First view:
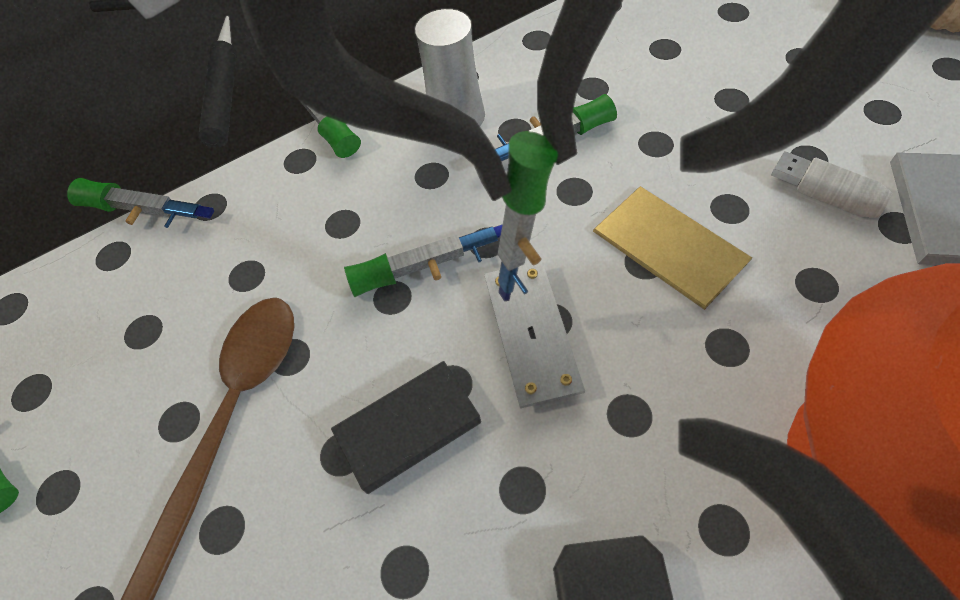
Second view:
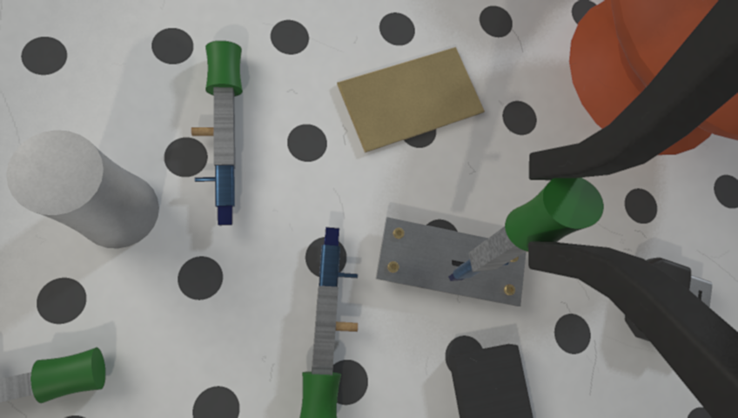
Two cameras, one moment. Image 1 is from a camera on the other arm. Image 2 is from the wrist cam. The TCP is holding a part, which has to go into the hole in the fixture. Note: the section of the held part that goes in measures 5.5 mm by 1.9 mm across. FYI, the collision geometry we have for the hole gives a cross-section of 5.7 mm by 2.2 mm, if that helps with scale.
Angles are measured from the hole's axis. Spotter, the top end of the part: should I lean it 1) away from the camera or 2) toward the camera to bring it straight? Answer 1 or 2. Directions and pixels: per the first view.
2
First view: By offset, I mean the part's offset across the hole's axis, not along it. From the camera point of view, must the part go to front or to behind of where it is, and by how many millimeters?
To front, 5.1 mm
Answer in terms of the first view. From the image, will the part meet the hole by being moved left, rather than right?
No
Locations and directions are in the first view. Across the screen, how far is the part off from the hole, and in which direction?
9.6 mm to the left
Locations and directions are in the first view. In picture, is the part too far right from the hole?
No
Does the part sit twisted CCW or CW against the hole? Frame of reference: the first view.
It sits twisted 16.6° CCW.
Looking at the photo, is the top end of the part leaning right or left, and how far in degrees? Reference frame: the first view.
Right, 8.9°
